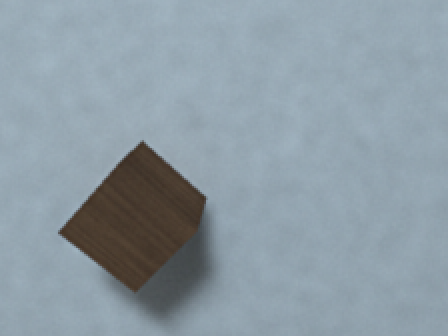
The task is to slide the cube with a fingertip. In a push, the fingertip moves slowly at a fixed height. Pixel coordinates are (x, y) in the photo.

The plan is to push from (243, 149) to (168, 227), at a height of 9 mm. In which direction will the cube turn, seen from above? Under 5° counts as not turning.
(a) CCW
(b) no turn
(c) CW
c
